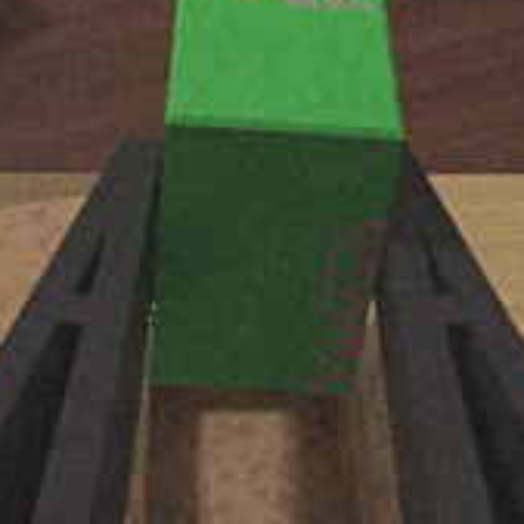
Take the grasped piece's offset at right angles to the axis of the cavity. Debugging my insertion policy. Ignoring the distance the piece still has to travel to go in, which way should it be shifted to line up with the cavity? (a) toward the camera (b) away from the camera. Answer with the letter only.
a

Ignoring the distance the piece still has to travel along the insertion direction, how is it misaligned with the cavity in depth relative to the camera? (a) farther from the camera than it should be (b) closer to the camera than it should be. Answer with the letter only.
a

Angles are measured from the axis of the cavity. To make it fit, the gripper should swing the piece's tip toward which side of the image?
Right

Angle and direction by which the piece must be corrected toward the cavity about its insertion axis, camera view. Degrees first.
2° counterclockwise
